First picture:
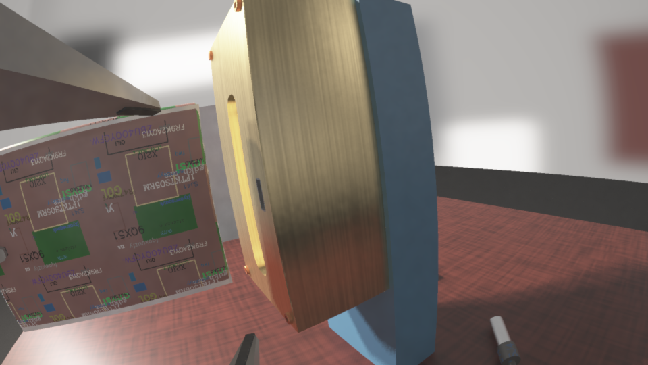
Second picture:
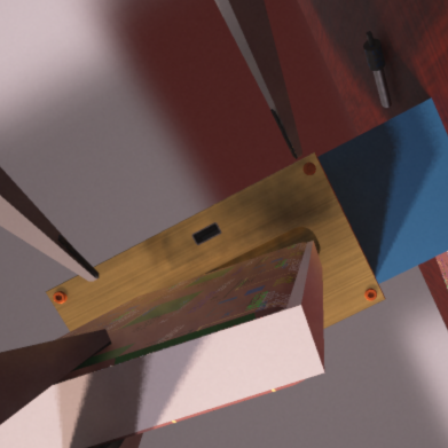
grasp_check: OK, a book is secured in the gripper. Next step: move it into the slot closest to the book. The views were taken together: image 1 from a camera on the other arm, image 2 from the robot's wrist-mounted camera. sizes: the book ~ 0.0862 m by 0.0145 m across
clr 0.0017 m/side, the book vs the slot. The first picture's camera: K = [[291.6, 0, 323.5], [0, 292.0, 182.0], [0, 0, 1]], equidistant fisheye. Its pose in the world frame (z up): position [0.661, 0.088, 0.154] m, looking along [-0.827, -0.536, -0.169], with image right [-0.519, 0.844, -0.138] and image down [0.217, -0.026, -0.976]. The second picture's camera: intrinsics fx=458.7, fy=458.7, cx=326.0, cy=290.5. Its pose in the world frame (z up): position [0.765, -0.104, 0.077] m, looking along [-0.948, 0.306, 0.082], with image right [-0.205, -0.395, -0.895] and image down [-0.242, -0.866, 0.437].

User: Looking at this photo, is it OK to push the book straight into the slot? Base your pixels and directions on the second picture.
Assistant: Not yet. Twist the book 8° counterclockwise, as seen from its rear end. Then push it straight in.
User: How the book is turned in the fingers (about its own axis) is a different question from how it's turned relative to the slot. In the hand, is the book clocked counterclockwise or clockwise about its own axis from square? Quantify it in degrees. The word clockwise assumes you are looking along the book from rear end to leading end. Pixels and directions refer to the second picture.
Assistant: 0°
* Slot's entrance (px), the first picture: [244, 188]
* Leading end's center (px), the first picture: [211, 197]
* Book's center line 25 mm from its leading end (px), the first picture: [159, 209]
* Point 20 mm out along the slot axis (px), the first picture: [203, 198]
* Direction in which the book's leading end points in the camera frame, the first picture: [0.86, -0.21, 0.47]
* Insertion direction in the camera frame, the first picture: [0.85, -0.20, 0.49]
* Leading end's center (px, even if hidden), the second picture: [224, 285]
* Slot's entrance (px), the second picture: [232, 281]
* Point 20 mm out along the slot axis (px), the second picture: [222, 288]
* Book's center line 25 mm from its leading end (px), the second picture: [210, 297]
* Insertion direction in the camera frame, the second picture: [0.00, -0.18, 0.98]
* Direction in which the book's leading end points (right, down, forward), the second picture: [-0.01, -0.19, 0.98]
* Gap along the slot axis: 17 mm
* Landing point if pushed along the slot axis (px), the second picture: [231, 279]
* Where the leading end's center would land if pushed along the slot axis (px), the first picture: [245, 189]
